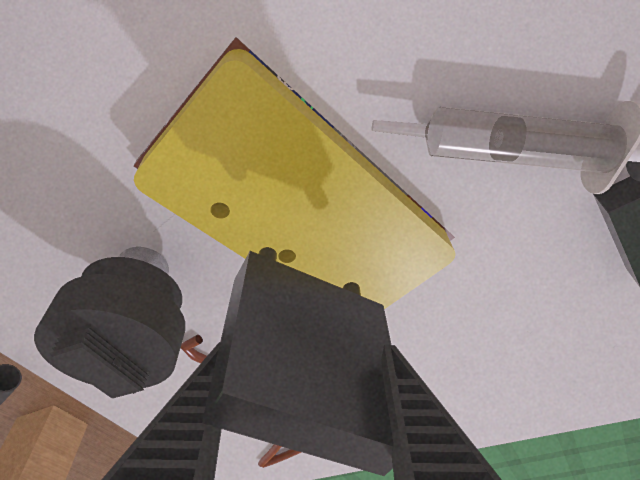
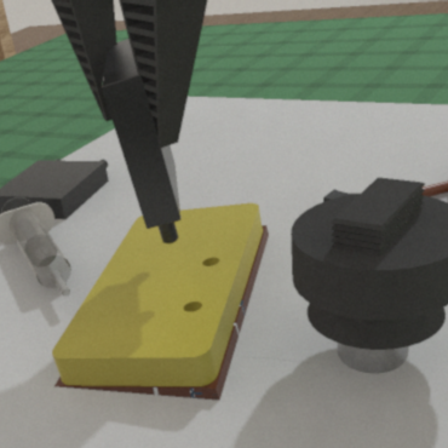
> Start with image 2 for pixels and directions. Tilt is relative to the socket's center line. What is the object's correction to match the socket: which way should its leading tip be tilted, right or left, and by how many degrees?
Left, 3 degrees

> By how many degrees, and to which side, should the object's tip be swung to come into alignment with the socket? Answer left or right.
3 degrees, left

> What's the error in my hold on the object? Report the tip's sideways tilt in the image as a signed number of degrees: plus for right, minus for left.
3°

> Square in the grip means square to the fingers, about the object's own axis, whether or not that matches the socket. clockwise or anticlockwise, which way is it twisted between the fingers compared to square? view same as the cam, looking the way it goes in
clockwise

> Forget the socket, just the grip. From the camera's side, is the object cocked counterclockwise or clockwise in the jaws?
clockwise

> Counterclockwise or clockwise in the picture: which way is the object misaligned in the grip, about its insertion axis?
clockwise

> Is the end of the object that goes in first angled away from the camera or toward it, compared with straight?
away

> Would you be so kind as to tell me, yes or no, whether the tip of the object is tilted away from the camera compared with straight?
Yes

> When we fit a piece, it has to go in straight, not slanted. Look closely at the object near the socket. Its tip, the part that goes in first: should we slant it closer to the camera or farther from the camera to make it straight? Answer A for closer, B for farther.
A

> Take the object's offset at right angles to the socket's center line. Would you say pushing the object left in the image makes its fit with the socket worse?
Yes

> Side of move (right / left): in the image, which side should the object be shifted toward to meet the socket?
Right

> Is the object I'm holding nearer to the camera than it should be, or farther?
It's farther than it should be.

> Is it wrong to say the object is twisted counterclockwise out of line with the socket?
No

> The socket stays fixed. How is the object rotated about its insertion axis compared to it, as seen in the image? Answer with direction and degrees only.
counterclockwise 16 degrees
